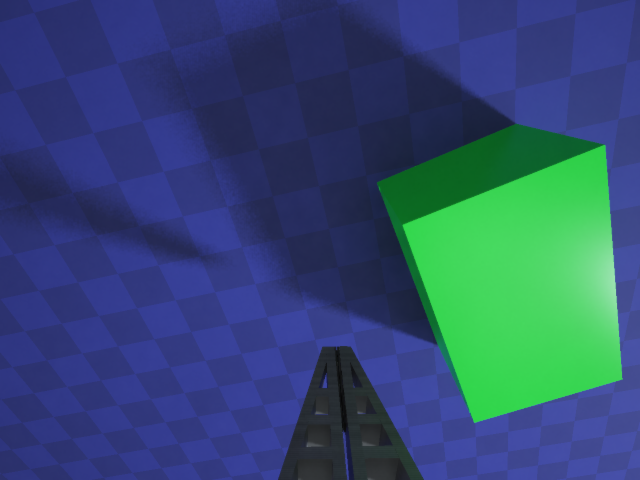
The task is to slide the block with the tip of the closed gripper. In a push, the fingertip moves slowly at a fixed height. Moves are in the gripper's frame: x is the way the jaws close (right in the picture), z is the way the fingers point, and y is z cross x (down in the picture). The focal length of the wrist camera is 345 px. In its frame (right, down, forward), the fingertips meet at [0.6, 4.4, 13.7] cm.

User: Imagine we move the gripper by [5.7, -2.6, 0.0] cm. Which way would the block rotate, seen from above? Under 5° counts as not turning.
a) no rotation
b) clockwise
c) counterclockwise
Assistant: a
